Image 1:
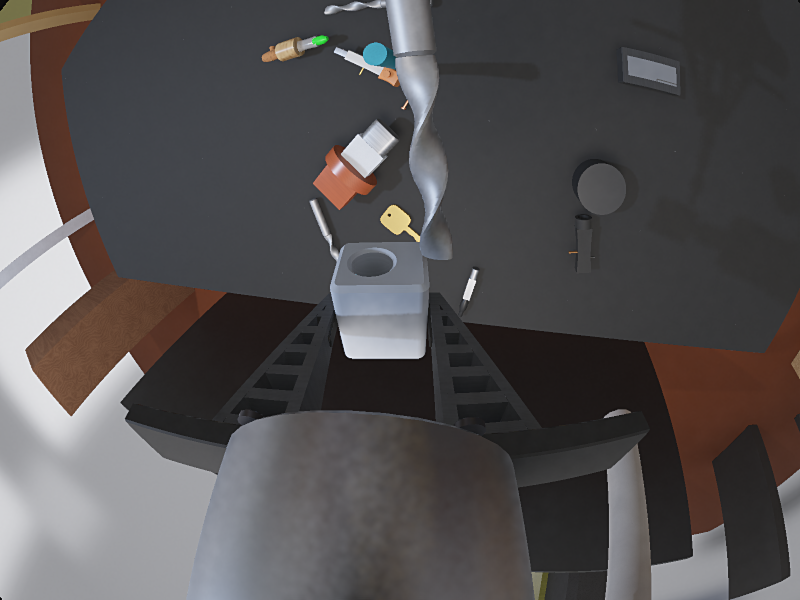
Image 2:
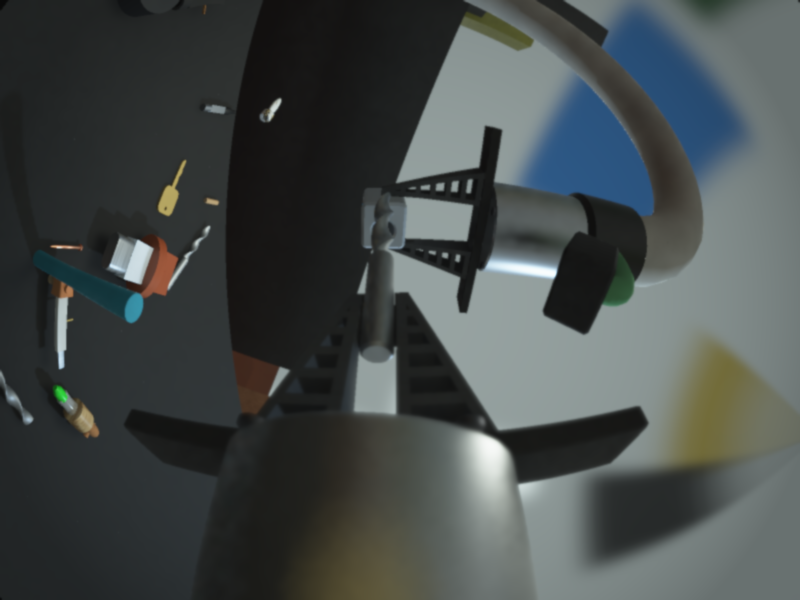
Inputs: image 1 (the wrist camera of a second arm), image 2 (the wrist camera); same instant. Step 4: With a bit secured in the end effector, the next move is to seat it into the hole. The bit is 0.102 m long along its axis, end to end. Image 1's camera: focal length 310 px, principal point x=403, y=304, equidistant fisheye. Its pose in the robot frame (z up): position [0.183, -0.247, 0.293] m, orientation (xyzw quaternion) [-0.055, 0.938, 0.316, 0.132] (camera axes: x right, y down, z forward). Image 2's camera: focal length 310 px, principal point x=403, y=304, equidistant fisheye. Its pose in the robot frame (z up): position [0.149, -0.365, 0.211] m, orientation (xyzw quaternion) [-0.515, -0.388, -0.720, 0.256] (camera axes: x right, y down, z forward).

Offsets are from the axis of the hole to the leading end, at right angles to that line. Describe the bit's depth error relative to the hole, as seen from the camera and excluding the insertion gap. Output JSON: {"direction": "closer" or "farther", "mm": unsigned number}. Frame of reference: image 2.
{"direction": "closer", "mm": 19.6}

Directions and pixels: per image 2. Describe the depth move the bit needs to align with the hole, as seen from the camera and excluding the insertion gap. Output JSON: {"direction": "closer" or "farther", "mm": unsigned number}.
{"direction": "farther", "mm": 19.6}

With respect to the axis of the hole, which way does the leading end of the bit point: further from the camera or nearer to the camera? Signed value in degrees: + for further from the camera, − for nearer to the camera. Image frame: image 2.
-7

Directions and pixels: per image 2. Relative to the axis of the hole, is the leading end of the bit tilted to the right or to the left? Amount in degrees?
3 deg right

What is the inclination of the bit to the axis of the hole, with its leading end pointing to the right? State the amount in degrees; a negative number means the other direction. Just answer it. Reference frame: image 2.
3
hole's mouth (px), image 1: x=371, y=261
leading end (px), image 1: x=436, y=255
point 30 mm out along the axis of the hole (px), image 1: x=363, y=166
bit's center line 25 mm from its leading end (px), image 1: x=429, y=175
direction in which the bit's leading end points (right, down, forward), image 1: [0.13, 0.75, 0.65]
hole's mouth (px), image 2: x=383, y=231
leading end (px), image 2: x=384, y=199
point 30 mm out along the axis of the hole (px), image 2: x=384, y=255
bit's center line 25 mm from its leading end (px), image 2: x=383, y=221
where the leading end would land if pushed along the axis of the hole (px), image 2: x=384, y=198
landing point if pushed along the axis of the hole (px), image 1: x=436, y=261

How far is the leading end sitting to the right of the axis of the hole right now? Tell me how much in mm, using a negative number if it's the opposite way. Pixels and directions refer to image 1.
19.7

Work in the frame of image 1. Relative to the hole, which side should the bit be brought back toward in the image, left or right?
Left

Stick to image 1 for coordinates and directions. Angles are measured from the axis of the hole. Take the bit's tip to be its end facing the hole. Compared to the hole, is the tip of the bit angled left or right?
Right.

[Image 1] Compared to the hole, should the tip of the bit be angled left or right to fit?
Left.
